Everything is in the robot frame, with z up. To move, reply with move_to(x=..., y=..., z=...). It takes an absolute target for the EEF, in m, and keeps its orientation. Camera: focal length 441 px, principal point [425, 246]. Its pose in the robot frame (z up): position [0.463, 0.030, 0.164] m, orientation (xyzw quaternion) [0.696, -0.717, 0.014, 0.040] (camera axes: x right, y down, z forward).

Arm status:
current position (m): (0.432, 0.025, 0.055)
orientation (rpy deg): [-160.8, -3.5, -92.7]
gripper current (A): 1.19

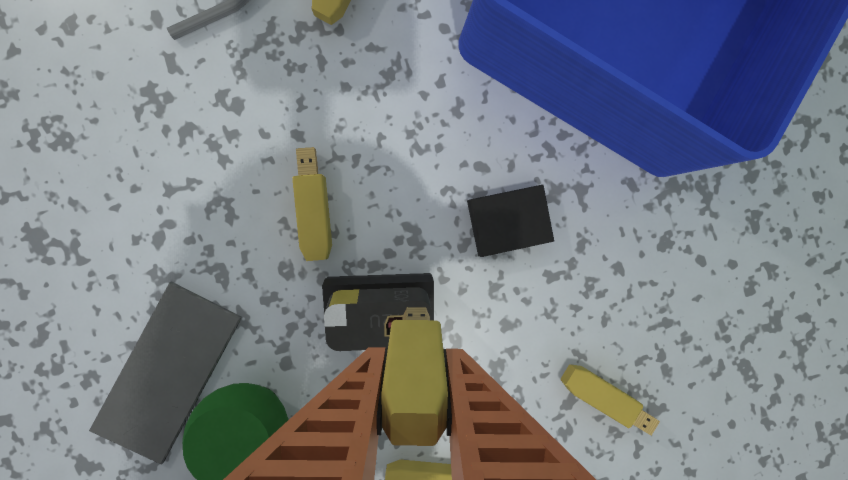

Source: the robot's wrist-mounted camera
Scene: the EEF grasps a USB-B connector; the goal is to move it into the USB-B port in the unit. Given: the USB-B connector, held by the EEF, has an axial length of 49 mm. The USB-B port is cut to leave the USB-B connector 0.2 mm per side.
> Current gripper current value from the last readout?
1.19 A

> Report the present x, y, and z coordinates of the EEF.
(0.432, 0.025, 0.055)
